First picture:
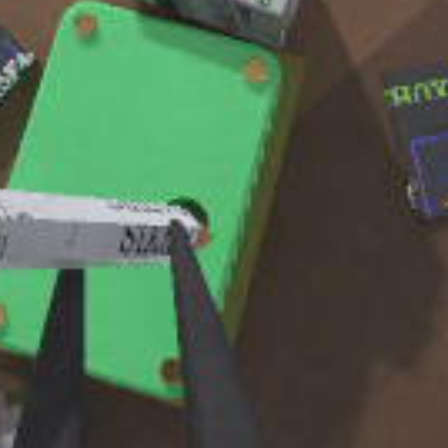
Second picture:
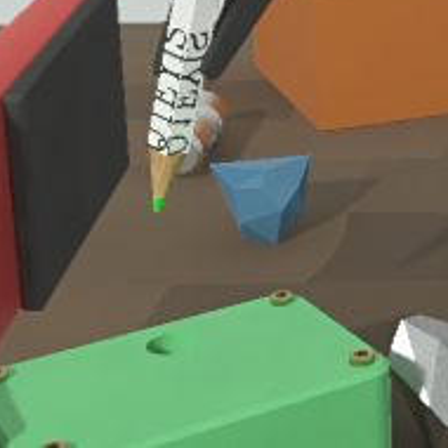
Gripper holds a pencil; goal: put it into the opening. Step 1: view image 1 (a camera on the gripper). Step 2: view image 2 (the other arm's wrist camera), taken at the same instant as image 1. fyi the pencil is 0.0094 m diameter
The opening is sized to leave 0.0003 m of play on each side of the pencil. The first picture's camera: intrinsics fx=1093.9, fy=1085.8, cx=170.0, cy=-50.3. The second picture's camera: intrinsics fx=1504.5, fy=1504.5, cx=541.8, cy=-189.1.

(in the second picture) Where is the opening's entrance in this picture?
(171, 343)

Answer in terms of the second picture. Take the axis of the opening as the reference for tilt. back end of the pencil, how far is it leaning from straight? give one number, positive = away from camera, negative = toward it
-16°

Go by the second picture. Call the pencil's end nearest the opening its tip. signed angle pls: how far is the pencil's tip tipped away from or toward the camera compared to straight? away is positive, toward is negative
+16°

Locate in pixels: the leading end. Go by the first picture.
(211, 236)

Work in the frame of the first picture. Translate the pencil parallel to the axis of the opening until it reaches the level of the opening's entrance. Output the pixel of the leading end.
(217, 238)

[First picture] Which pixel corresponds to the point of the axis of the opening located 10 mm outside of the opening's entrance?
(179, 222)

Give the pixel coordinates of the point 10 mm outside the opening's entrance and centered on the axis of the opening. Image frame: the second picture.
(169, 294)

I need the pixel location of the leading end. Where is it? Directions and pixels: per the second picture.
(157, 210)

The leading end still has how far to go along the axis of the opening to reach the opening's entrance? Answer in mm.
25 mm

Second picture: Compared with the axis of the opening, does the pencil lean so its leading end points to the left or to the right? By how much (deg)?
Left, 11 degrees

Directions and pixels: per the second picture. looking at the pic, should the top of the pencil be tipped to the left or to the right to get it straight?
left

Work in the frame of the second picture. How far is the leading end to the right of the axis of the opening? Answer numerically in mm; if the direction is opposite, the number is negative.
-2

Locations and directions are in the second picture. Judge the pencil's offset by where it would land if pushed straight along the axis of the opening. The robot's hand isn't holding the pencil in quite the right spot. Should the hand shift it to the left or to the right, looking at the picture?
It should shift it to the right.

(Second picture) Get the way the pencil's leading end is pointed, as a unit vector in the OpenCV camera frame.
[-0.23, 0.93, 0.28]

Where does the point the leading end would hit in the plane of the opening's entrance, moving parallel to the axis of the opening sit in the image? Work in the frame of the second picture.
(162, 330)

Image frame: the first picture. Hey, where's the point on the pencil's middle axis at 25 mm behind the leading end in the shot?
(150, 235)

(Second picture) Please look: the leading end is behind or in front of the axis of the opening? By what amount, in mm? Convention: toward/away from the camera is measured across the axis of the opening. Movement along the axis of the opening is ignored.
Behind, 7 mm

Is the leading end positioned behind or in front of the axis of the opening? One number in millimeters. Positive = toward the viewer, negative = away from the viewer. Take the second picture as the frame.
-7

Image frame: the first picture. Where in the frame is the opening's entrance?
(183, 223)

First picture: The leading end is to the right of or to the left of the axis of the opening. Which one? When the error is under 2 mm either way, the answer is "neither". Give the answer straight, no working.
Right
